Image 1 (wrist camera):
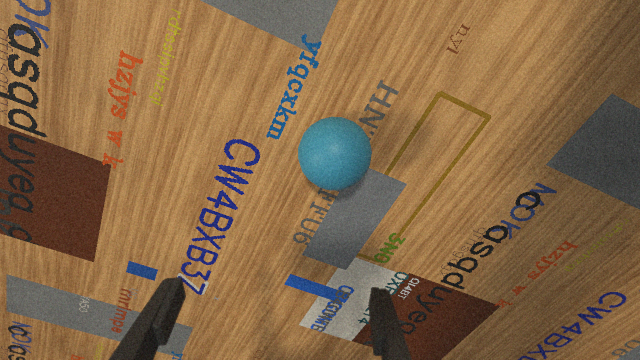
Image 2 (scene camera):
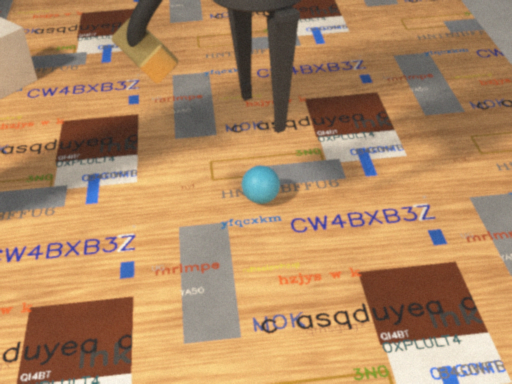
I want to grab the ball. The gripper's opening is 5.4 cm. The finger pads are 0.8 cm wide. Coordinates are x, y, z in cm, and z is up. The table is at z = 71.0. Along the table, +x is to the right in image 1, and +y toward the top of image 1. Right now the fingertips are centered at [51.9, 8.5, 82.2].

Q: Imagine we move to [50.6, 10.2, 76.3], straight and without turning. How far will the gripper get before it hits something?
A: All the way

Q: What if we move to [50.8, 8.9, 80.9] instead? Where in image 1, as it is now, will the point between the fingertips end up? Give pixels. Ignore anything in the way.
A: [246, 246]

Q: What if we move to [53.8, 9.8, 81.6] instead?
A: [341, 243]

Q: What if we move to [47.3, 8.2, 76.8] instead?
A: [183, 190]

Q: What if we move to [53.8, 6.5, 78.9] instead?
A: [336, 259]

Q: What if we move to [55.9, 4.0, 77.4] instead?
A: [381, 274]

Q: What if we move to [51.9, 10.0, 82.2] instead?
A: [273, 252]
